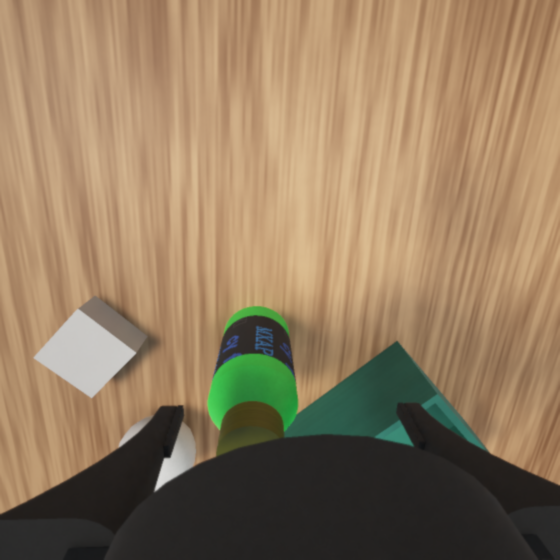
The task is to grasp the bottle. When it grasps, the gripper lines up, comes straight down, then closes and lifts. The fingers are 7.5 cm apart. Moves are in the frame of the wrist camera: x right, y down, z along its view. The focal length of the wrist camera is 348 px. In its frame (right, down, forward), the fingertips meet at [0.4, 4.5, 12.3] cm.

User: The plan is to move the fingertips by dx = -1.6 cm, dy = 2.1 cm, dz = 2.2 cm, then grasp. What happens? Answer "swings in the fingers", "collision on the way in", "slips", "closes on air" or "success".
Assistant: success

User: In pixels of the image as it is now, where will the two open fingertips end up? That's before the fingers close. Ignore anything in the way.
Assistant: [160, 441] and [341, 438]
